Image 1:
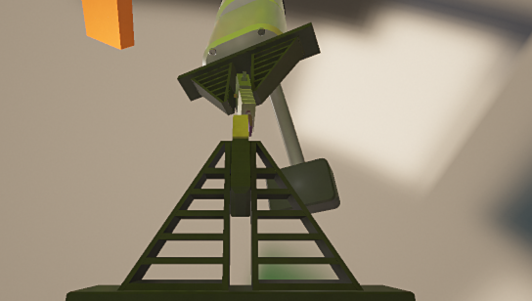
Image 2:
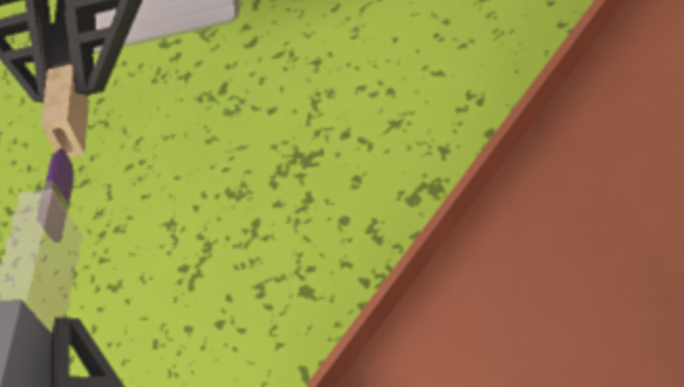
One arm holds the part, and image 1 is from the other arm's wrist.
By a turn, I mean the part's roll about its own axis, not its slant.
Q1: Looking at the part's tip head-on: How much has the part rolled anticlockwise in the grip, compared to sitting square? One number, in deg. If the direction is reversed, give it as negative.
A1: -27

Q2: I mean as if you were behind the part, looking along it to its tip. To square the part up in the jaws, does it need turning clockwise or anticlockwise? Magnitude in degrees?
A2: Clockwise, 27°

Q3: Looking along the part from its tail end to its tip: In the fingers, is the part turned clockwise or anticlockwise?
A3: Anticlockwise

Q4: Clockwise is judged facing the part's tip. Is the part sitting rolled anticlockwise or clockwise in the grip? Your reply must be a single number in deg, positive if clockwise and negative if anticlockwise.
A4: +27

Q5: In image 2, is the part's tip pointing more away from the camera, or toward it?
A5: Away
